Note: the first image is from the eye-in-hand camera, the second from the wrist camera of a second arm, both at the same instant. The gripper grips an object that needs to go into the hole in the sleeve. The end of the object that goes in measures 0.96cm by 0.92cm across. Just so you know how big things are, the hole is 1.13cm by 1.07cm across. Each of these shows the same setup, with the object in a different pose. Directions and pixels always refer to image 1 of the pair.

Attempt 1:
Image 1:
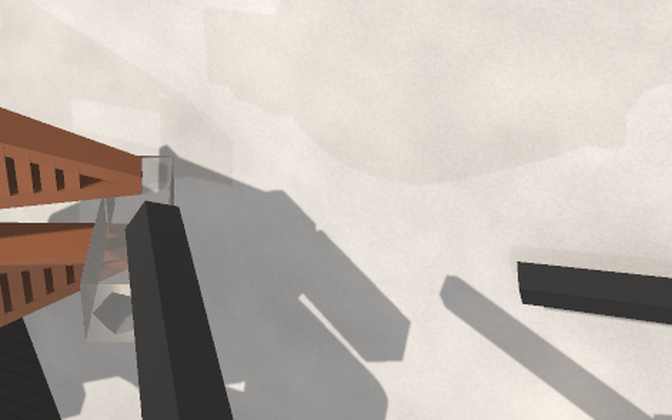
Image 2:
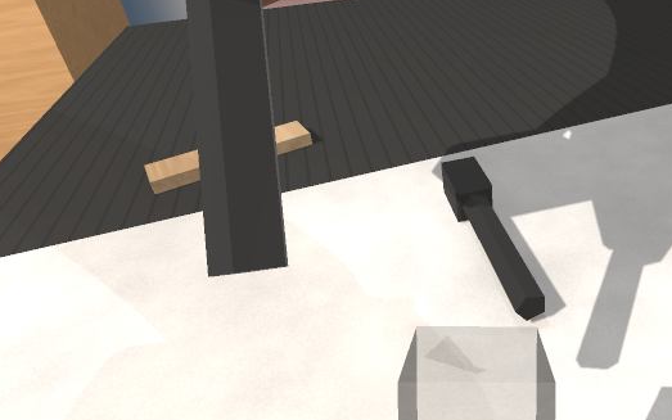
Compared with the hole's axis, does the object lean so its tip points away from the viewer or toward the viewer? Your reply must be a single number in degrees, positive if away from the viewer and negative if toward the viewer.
10
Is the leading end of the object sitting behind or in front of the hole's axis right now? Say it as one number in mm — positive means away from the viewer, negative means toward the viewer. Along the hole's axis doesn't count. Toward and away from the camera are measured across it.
-29
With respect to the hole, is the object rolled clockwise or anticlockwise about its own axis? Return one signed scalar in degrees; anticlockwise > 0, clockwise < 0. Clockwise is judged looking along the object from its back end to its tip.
0
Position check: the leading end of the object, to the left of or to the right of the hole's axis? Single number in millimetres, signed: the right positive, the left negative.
4
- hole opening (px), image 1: (122, 313)
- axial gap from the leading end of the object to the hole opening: 7 mm

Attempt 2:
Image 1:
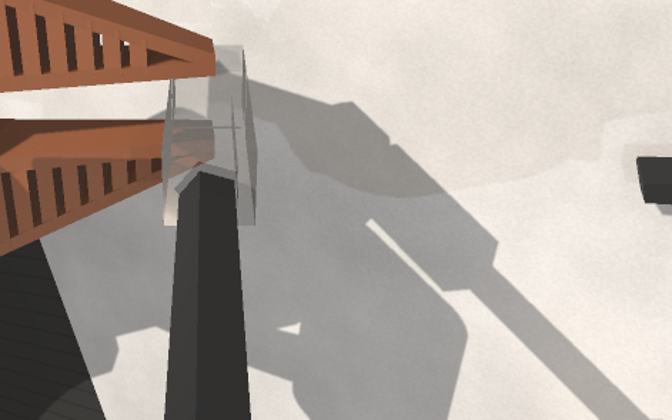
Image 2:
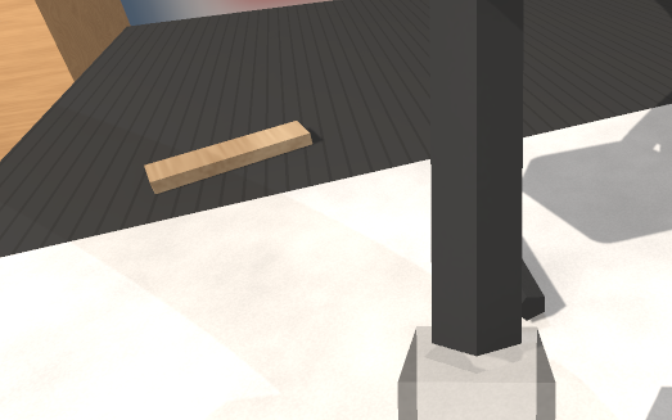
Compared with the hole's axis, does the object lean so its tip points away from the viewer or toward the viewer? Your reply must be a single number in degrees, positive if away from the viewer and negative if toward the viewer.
0
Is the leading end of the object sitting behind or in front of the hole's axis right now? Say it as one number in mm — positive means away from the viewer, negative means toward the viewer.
0
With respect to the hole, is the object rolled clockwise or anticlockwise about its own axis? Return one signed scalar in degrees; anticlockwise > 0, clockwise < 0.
0
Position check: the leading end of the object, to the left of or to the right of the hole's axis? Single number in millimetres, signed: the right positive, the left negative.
0
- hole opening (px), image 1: (209, 189)
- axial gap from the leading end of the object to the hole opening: 1 mm
